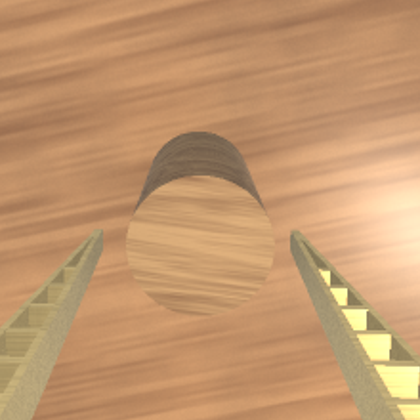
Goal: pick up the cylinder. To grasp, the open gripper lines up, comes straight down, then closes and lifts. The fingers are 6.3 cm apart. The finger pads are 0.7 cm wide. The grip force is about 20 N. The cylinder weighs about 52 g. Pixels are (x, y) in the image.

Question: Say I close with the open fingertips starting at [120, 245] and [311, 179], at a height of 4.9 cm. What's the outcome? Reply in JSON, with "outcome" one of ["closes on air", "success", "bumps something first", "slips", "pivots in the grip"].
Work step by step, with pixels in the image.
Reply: Way in: clear.
The fingers overlap it by 1.5 cm from their tips.
Width at the pads: 4.1 cm
Once gripped, the pads press on it head-on.
Weight: about 52 g
Center of mass: [199, 207], 0.2 cm horizontally from the middle of where it's gripped
The pads can hold that.
Answer: {"outcome": "success"}
